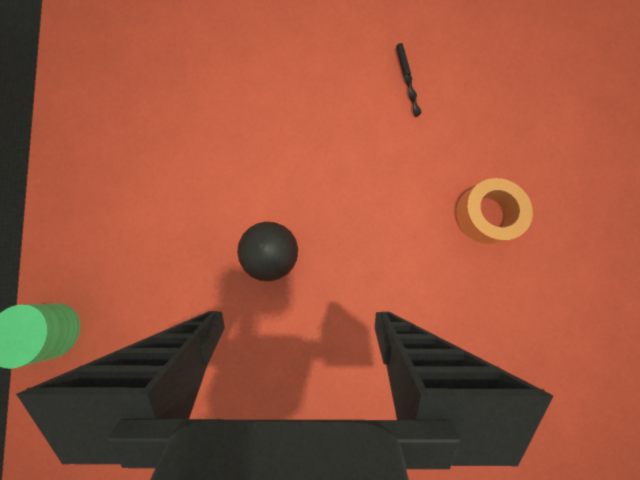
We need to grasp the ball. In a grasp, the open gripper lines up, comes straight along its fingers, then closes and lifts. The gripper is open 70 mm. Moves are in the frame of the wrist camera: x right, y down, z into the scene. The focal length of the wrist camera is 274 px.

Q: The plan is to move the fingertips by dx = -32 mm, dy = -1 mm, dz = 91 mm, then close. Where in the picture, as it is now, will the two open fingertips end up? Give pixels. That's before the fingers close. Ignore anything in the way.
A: (223, 284) and (311, 284)

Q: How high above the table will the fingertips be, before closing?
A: 14 mm

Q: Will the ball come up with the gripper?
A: No

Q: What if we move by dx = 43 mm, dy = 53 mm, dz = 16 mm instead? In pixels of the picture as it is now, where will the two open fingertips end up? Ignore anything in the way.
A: (316, 412) and (451, 413)

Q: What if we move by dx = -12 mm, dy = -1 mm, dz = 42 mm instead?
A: (228, 298) and (341, 298)
